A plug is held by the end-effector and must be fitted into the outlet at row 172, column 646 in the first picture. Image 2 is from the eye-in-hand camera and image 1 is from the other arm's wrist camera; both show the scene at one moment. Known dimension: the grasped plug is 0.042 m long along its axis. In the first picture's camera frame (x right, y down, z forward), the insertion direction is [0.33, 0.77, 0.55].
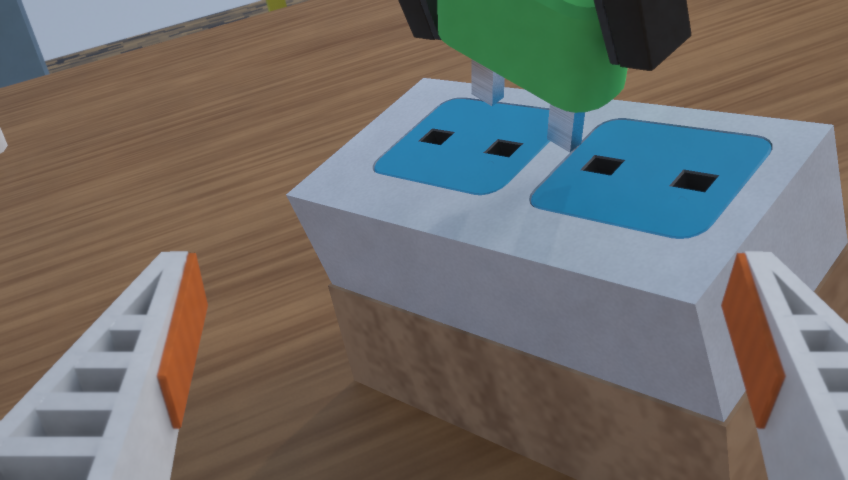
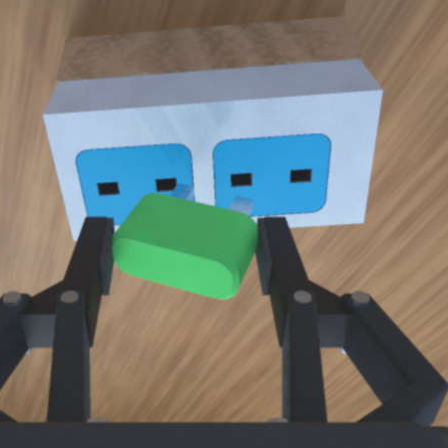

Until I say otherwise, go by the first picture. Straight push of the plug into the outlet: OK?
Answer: No. Swing the plug's tail end 17 degrees to the left and 14 degrees further from the camera, pivoting on its leading end. Roll it 4 degrees anticlockwise, as seen from its tail end. Move the plug 21.4 mm to the right and 19.5 mm nearer to the camera. Then guide it straight in.
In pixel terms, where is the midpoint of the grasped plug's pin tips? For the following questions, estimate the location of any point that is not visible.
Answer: [524, 119]
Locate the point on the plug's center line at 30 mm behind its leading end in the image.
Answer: [531, 7]
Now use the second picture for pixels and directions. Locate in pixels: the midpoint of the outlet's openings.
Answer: [137, 186]
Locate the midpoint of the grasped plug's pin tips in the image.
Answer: [215, 194]
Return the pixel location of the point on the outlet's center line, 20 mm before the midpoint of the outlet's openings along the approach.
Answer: [133, 217]
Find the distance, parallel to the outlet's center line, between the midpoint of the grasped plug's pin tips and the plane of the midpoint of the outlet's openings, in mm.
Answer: 9.6 mm
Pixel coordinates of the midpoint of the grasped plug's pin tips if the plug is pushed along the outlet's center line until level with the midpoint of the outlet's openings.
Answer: [214, 181]
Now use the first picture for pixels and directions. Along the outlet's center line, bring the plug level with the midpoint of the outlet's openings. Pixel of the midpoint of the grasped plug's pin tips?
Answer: [536, 154]
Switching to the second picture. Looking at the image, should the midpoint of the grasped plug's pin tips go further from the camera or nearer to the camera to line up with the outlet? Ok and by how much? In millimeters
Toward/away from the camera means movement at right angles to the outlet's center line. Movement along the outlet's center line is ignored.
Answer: Further, 3.2 mm
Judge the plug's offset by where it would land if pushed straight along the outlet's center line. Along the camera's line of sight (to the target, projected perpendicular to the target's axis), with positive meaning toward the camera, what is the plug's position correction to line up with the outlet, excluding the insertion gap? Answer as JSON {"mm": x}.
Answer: {"mm": -3.2}
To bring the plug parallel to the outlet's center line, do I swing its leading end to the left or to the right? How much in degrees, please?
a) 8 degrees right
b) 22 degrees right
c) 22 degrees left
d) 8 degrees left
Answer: c
